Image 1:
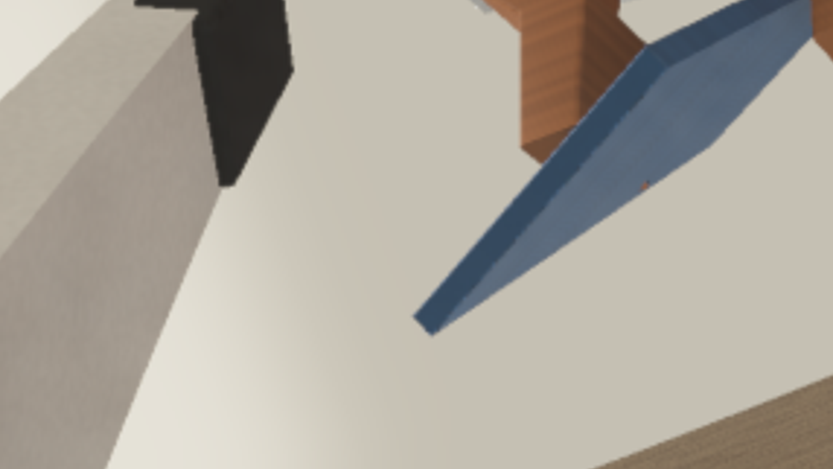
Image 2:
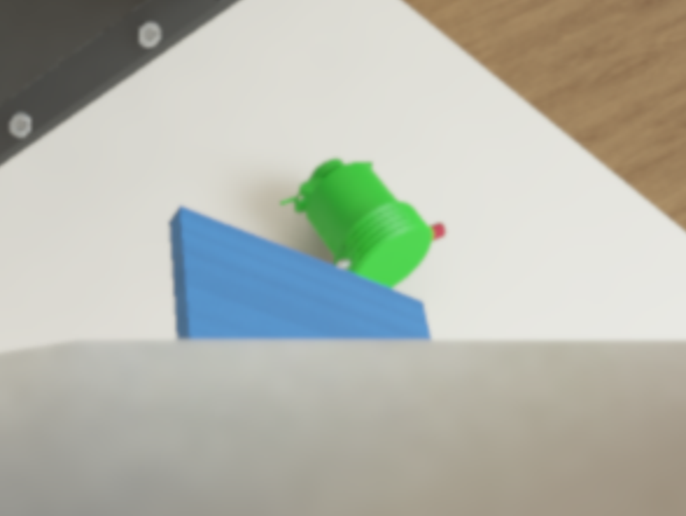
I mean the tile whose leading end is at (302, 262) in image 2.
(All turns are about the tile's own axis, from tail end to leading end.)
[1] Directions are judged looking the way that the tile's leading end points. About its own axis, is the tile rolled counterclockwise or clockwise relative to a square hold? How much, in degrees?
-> clockwise, 25 degrees
